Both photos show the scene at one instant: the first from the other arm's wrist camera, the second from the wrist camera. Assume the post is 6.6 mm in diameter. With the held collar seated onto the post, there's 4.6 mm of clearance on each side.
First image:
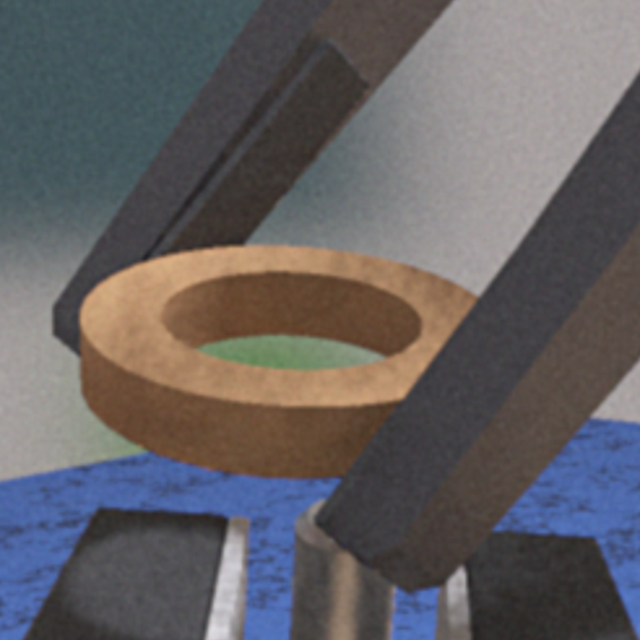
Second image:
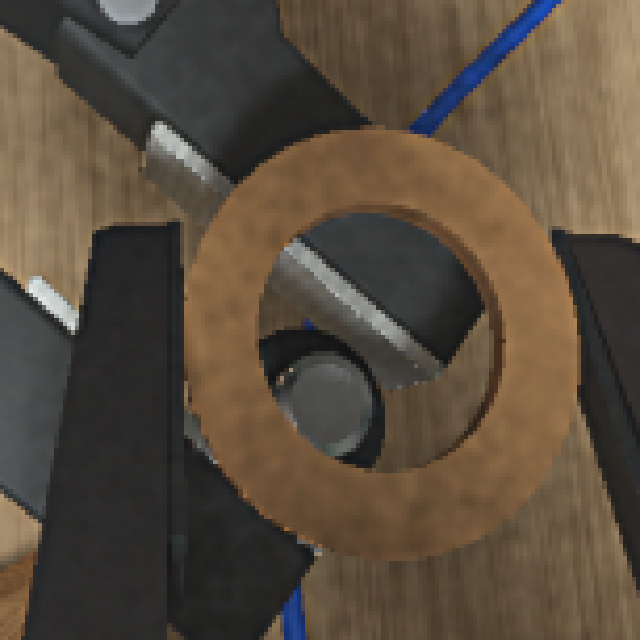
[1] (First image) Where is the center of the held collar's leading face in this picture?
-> (289, 386)
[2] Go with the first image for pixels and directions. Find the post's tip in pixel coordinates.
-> (347, 515)
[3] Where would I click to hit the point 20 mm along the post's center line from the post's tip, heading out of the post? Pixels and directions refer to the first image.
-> (366, 214)
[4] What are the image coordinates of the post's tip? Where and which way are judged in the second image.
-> (326, 403)
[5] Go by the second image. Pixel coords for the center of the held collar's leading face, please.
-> (372, 339)
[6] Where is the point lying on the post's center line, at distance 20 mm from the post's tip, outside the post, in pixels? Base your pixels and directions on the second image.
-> (360, 384)
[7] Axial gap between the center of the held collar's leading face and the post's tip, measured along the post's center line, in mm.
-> 8.8 mm
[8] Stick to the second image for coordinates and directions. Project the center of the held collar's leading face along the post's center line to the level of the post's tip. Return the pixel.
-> (357, 350)
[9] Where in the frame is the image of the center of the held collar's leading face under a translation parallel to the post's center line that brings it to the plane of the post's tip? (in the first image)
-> (282, 514)
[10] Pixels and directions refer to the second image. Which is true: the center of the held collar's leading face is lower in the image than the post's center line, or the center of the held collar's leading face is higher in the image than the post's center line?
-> Higher
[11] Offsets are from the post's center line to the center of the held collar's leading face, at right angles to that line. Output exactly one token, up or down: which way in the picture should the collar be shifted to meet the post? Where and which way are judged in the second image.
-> down
